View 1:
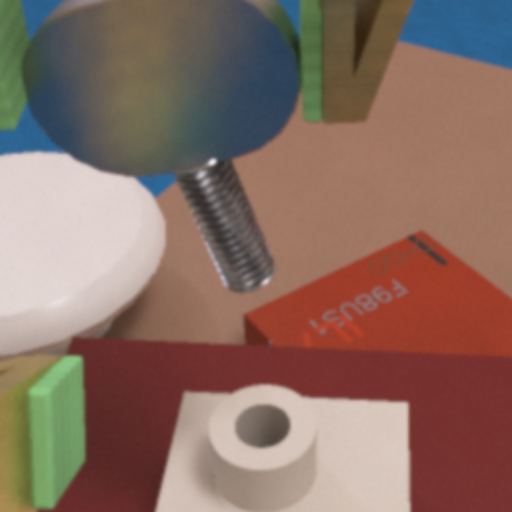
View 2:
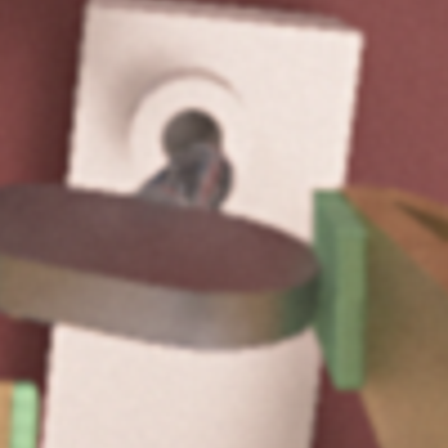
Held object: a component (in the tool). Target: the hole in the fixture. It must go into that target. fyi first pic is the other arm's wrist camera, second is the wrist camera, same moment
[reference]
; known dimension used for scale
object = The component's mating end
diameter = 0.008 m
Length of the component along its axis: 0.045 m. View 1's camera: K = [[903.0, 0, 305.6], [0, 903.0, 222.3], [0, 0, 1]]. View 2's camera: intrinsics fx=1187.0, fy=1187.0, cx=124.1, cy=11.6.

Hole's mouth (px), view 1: (262, 425)
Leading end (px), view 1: (251, 275)
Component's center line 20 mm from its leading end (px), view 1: (201, 164)
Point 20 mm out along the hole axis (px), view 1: (257, 337)
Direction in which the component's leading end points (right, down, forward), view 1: [0.29, 0.76, 0.58]
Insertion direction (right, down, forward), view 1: [0.01, 0.79, 0.61]
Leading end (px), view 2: (203, 175)
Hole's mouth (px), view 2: (192, 139)
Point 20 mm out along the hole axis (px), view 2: (201, 174)
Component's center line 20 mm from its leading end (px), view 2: (161, 220)
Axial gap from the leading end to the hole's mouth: 30 mm
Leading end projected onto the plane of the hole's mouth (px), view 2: (189, 123)
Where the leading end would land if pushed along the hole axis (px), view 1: (260, 414)

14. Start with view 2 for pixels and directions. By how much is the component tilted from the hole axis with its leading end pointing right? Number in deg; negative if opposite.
16

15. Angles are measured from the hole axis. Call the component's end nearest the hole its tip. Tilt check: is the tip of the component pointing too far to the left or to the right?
right

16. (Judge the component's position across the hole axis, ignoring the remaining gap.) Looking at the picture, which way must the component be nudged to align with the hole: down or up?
Down

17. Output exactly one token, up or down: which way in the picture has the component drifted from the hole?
up

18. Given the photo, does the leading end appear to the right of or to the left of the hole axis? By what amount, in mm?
0 mm

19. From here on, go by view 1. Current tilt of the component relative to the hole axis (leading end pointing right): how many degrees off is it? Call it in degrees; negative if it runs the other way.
16

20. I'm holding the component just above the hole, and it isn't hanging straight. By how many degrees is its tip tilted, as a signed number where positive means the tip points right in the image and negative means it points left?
16°
